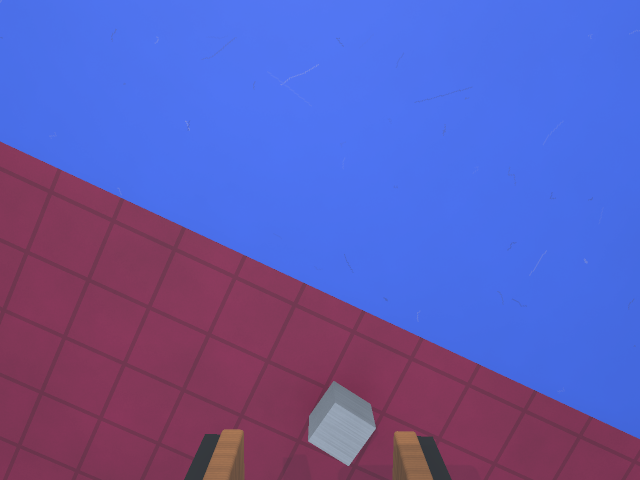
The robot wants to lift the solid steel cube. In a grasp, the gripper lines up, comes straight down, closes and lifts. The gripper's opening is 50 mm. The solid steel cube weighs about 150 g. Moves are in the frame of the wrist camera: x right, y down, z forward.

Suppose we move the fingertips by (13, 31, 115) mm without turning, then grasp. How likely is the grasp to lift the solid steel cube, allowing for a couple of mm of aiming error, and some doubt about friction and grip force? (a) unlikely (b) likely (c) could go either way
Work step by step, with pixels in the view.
Open fingertips: (299, 415) and (383, 416)
Their height above the table: 8 mm
Way in: clear.
The fingers overlap it by 19 mm from their tips.
Width at the pads: 36 mm
Once gripped, the pads press on it head-on.
Weight: about 150 g
Center of mass: (340, 421), 0 mm horizontally from the middle of where it's gripped
The pads can hold that.
Answer: b

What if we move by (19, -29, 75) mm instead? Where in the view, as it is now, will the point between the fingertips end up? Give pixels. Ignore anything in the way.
(355, 326)

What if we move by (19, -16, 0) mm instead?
(376, 410)

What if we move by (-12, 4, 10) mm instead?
(286, 454)
